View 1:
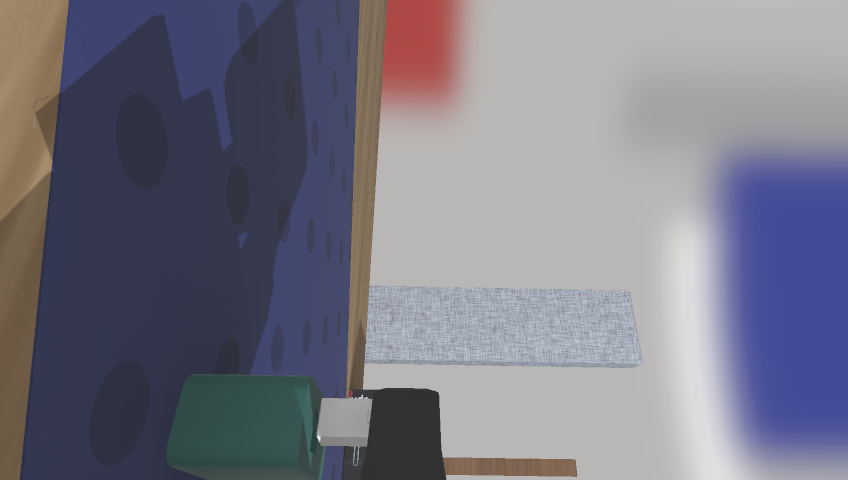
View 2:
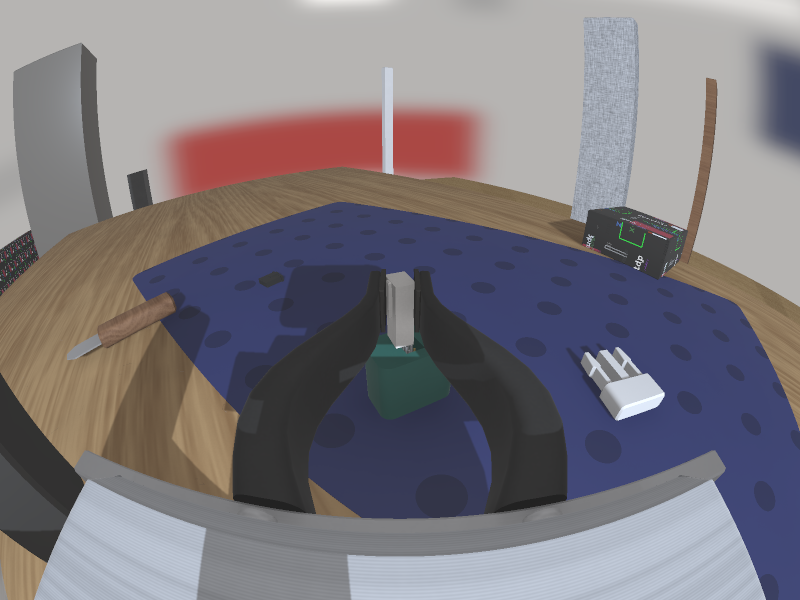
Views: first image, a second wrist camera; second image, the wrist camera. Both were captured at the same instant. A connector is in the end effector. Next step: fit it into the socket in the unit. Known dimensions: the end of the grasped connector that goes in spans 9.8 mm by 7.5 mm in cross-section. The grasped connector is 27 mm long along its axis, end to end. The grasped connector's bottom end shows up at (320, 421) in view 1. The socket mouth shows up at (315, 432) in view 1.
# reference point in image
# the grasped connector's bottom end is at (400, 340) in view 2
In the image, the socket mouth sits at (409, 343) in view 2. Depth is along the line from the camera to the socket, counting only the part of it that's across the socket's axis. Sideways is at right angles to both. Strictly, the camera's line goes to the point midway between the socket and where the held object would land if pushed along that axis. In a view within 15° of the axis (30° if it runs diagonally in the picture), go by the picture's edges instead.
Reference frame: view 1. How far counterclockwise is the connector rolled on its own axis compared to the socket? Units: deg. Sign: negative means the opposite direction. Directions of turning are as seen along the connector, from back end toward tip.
-7
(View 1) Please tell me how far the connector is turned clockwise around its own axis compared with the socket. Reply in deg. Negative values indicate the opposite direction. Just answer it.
7
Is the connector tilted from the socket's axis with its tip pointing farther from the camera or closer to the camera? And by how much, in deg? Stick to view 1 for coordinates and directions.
0 deg
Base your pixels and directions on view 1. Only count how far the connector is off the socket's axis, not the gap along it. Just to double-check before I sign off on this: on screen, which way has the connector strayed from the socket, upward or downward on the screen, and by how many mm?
Upward, 2.5 mm
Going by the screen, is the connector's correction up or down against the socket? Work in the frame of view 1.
The correction is down on the screen.
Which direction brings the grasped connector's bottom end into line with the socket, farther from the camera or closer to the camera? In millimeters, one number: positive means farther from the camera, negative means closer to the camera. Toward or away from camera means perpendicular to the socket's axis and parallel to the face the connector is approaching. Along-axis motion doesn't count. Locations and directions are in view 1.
2.6
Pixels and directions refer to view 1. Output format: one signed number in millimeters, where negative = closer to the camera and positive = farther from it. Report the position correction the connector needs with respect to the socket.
2.6
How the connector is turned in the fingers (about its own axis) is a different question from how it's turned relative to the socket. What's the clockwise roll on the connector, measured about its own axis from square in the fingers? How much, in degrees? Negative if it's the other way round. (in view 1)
-22
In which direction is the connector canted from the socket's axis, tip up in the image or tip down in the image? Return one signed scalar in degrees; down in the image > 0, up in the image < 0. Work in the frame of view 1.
0
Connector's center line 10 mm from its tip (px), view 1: (359, 422)
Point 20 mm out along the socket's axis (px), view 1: (391, 433)
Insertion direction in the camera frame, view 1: [-1.00, -0.02, -0.01]
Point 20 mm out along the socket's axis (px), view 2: (410, 301)
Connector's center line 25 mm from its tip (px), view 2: (400, 285)
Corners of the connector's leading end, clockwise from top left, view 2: (387, 335), (404, 331), (413, 344), (396, 349)
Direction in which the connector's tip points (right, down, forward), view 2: [0.00, 0.87, 0.50]
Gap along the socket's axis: 1.6 mm
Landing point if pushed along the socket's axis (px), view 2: (400, 343)
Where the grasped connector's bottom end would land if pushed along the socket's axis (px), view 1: (314, 421)
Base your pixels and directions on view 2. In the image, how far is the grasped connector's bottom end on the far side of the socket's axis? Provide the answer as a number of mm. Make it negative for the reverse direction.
0.2
